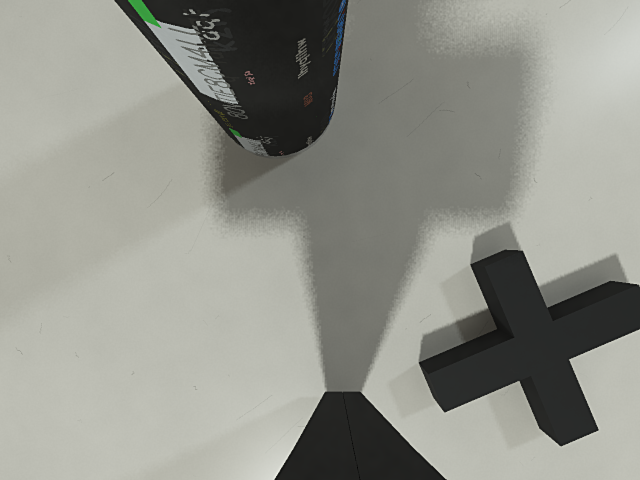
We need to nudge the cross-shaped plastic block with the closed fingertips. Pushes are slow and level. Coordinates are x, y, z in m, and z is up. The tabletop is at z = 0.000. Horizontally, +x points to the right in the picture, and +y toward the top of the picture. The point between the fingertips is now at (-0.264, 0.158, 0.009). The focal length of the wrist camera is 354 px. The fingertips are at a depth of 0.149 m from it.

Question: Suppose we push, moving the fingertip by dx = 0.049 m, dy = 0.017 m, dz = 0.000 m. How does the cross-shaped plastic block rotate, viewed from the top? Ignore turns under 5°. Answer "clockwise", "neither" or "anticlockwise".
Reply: neither

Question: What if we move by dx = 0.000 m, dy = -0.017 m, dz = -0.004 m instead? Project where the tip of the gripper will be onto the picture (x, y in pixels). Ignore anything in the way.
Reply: (341, 443)

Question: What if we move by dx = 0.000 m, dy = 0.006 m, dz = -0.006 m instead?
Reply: (341, 388)

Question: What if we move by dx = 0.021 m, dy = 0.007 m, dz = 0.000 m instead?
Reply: (393, 390)
